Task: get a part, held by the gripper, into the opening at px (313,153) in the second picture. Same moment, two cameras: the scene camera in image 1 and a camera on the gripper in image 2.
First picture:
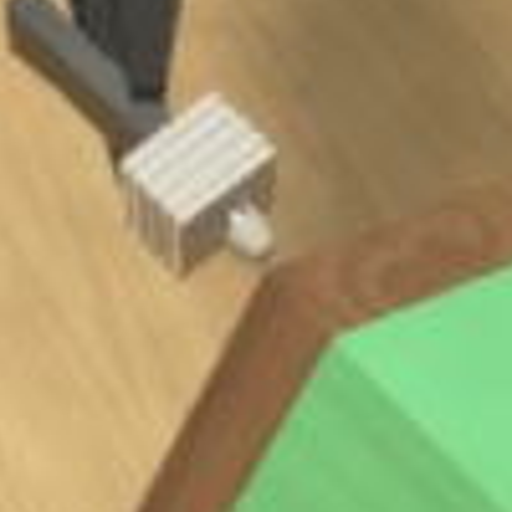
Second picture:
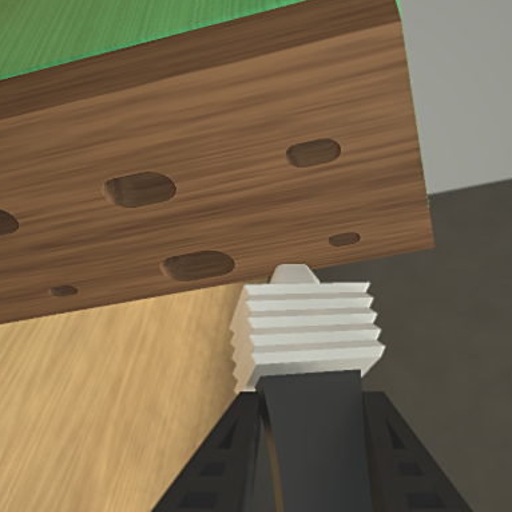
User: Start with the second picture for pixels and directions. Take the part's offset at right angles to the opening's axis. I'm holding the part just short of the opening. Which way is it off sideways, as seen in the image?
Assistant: Left.
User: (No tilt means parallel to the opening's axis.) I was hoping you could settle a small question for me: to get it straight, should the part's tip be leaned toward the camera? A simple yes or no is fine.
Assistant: No
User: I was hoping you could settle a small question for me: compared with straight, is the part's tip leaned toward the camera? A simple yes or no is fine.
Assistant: Yes
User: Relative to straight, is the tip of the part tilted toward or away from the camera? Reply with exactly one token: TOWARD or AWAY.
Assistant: TOWARD
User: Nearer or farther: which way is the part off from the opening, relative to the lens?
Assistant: Farther
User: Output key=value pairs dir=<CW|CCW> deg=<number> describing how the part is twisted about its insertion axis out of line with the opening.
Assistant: dir=CW deg=29
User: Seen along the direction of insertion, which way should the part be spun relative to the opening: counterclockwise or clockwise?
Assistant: It should be spun counterclockwise.
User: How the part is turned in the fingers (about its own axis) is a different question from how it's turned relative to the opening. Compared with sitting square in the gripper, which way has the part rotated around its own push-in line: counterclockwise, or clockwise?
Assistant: It has rotated clockwise, by 15 degrees.
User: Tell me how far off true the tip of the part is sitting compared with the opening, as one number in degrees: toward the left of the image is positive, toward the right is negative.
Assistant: 6°
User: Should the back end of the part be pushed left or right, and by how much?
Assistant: Left, 6°
